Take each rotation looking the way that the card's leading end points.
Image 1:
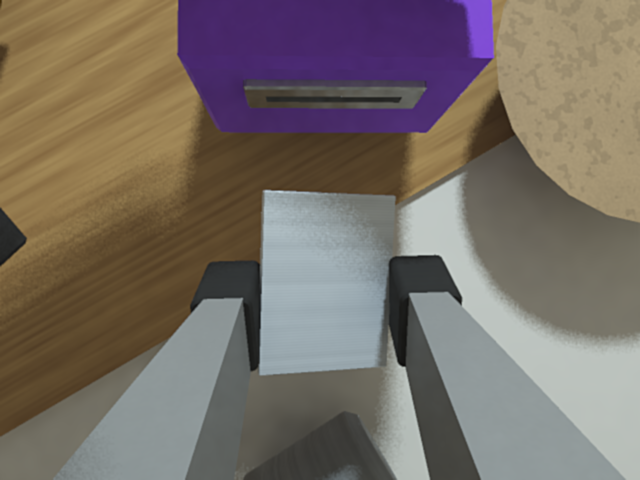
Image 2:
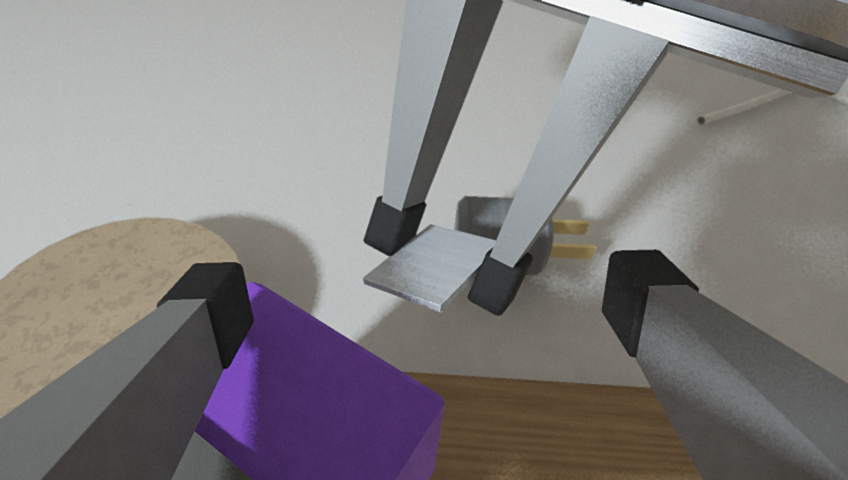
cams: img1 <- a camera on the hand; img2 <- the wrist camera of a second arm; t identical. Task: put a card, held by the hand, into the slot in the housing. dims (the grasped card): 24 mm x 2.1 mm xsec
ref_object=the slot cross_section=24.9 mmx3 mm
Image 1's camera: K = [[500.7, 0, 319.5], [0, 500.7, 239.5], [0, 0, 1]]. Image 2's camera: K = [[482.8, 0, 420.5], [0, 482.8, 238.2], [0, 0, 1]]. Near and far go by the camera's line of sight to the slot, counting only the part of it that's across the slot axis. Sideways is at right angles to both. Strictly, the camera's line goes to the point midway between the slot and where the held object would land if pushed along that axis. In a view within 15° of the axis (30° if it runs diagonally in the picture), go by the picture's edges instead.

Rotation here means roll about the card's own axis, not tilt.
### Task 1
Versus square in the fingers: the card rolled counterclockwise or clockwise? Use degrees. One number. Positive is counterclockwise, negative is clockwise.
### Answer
-17

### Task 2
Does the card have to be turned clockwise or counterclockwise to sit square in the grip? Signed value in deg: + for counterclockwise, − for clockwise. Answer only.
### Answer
+17
